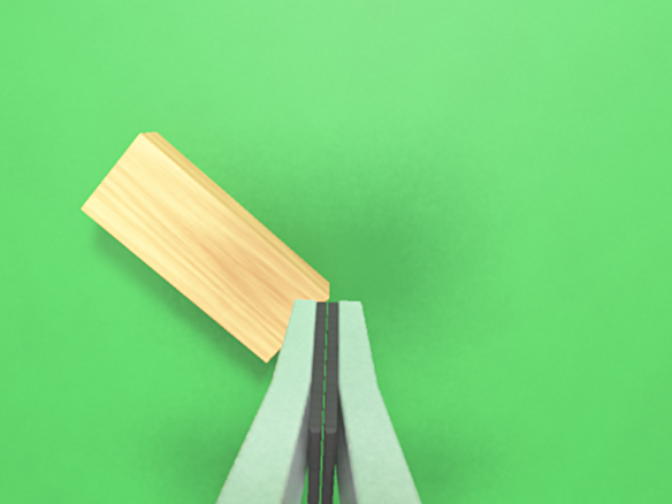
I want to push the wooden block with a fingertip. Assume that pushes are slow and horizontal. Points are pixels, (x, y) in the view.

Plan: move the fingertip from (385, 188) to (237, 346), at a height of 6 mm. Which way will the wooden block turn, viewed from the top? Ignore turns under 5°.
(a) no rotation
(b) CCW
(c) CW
c
